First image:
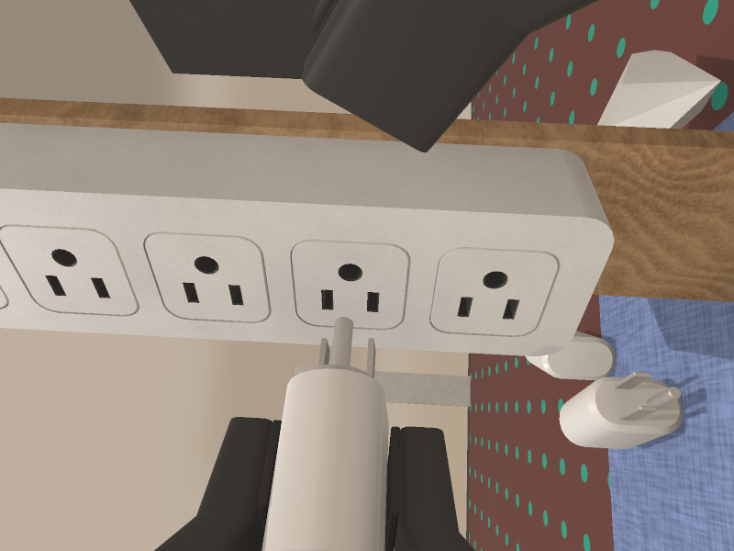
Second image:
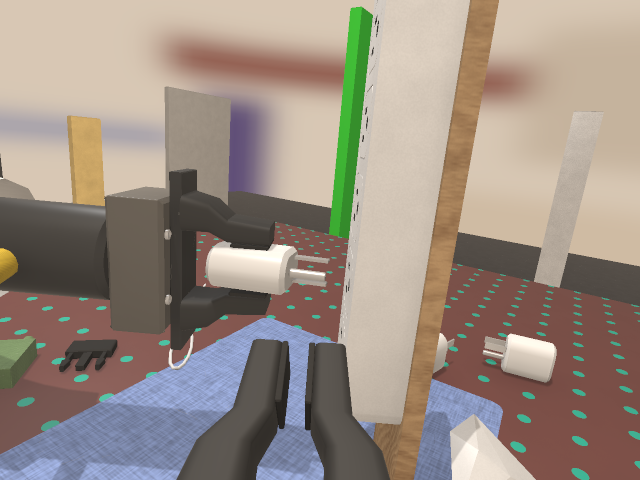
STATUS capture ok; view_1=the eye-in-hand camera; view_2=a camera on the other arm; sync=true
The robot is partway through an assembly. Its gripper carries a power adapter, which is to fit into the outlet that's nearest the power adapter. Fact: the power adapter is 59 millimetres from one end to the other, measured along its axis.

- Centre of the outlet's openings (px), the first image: [350, 288]
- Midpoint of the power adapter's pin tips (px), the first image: [346, 333]
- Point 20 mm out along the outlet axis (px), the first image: [344, 346]
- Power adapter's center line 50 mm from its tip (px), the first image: [329, 535]
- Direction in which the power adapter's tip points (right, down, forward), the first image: [0.05, -0.78, 0.62]
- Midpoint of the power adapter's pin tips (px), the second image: [326, 274]
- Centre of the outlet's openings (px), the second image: [348, 280]
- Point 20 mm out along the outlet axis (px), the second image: [309, 277]
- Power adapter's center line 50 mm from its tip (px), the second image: [235, 262]
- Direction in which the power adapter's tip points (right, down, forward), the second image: [0.99, 0.12, -0.12]
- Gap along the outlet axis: 0.0109 m
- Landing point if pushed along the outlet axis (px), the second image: [347, 276]
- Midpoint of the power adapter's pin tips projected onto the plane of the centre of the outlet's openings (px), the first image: [349, 303]
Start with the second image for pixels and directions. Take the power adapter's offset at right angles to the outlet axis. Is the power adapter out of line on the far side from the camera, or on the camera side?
On the far side from the camera, 5.7 mm.
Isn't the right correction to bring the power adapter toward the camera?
Yes
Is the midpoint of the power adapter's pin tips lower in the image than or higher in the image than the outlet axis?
Higher
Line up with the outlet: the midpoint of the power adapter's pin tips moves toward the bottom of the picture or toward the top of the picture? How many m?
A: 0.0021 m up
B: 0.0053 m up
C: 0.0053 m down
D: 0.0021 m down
D
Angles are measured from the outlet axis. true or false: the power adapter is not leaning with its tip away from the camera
true
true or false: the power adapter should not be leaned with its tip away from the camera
false
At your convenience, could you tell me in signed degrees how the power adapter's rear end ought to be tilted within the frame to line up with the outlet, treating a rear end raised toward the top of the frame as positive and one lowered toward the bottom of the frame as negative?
-2°
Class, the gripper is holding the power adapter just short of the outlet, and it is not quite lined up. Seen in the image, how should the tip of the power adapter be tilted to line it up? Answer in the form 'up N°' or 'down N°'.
up 2°
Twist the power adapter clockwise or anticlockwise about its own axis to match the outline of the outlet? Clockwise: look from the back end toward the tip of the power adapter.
Clockwise
